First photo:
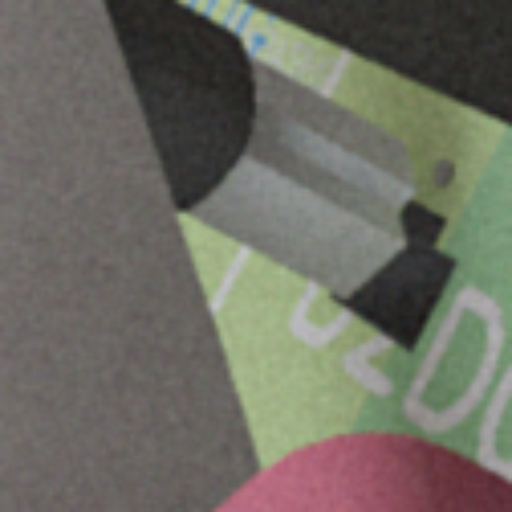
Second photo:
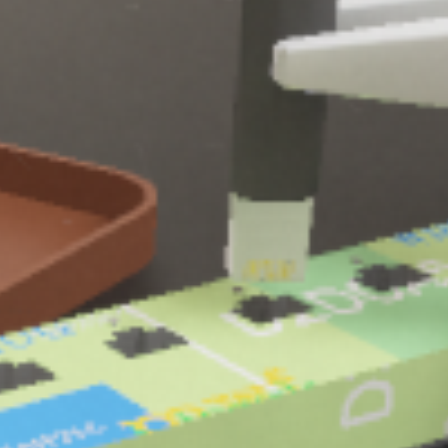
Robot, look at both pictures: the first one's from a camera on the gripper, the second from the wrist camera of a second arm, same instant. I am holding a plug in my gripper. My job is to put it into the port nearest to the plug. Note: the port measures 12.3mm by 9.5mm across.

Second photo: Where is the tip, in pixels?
(264, 274)
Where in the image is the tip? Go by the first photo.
(363, 213)
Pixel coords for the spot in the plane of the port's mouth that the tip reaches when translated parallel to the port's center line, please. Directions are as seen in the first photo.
(415, 243)
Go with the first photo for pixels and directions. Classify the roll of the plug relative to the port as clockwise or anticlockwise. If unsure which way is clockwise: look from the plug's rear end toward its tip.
Clockwise
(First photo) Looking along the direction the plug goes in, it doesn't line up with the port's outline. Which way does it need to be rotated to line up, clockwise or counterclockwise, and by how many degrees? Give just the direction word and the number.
counterclockwise 32
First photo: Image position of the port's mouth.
(391, 279)
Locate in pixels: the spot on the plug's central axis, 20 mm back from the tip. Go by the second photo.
(275, 160)
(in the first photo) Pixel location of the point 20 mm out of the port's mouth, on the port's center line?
(181, 162)
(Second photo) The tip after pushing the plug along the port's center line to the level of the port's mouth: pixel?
(262, 302)
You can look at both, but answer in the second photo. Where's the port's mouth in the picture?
(272, 309)
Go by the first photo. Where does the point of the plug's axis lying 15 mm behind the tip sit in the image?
(203, 125)
